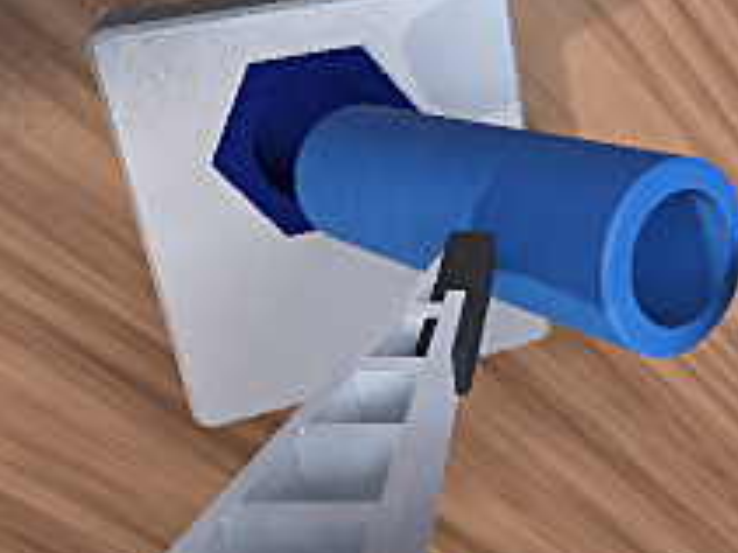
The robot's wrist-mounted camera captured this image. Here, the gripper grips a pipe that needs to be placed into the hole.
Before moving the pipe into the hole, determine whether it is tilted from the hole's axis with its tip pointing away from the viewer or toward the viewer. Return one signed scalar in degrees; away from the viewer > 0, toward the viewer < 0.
7

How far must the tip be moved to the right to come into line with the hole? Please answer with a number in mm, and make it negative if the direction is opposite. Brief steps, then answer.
Tip at x=361, y=173, hole at x=324, y=144
Gap along the axis ≈ 29.6 mm
Pushed straight in, it lands at x=349, y=132
Its miss has a component of 27.8 px to the right
Scale that way ≈ 3.92 px/mm
Offset = 27.8 / 3.92 = 7.1 mm
Answer: -7.1

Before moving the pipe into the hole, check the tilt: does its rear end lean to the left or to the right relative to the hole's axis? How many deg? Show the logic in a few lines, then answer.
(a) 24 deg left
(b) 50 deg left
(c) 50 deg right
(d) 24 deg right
Tip at x=361, y=173
50 mm back along its center line: x=479, y=204
If it were straight, that would be at x=387, y=265
The difference has a component of 104.3 px to the right
At about 5.08 px/mm, that's 104.3 / 5.08 = 20.5 mm
Its rear end leans asin(20.5 / 50) = 24° that way, so its tip points to the left
Answer: d

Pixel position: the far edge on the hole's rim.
x=338, y=202
